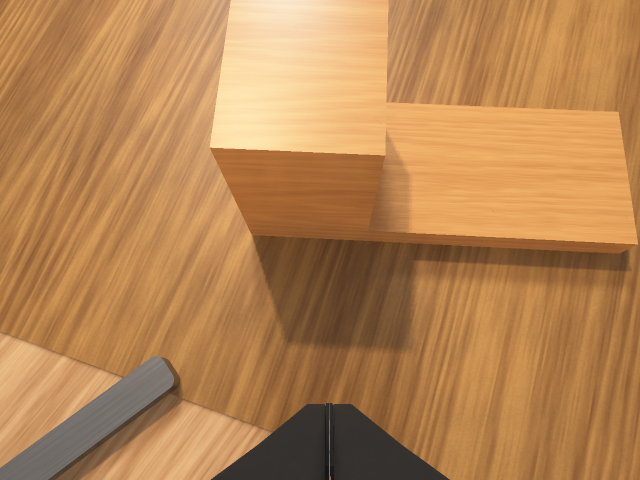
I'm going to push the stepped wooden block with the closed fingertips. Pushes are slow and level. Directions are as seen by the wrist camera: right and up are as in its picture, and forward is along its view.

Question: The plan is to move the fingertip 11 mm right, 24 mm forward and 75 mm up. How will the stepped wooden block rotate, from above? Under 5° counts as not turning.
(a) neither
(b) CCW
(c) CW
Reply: a

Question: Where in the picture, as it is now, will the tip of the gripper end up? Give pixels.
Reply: [359, 166]

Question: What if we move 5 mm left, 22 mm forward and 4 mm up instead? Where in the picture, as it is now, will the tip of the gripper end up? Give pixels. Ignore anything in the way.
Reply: [314, 376]

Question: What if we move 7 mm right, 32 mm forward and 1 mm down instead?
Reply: [345, 384]
